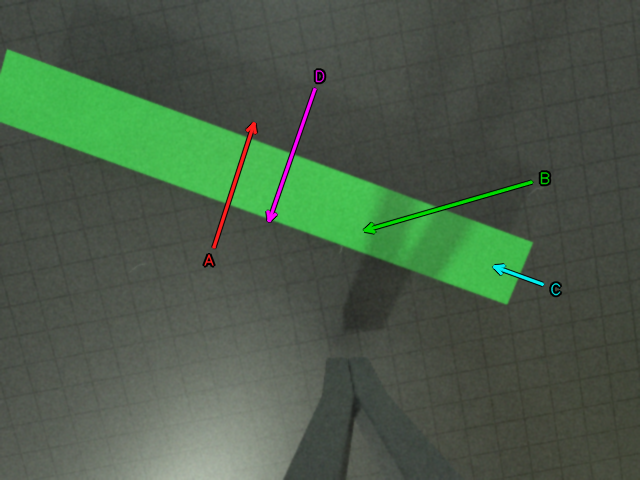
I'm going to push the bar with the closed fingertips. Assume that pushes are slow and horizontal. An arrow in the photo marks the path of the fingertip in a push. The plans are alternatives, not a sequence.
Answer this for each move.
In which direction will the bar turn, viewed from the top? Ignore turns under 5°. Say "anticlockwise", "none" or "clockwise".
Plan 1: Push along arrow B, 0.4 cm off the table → clockwise
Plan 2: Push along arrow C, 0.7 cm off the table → none
